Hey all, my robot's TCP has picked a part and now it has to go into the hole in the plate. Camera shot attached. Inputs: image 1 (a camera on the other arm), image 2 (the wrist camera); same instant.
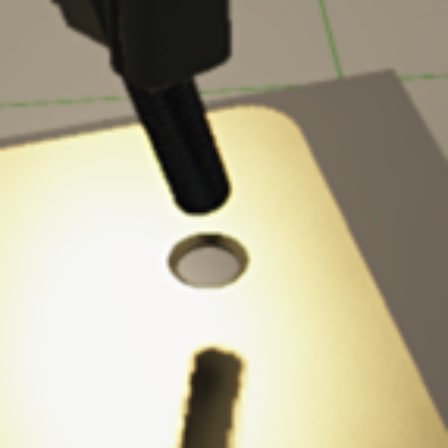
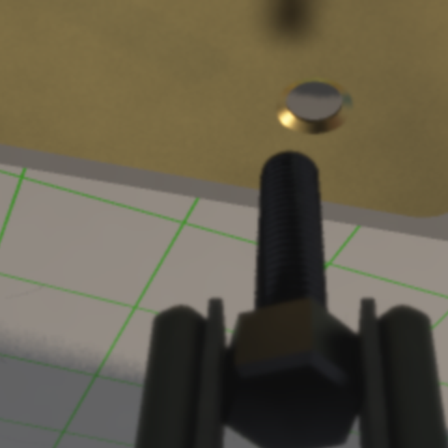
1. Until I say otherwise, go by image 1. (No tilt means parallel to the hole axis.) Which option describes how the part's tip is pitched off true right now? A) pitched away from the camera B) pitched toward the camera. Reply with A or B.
A
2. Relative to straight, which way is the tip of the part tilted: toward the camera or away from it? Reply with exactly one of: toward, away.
away
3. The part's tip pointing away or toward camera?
away
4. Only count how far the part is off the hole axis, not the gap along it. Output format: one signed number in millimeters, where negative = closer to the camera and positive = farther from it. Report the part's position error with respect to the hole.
-5
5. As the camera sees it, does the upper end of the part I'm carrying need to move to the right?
Yes
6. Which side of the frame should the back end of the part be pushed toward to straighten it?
Right
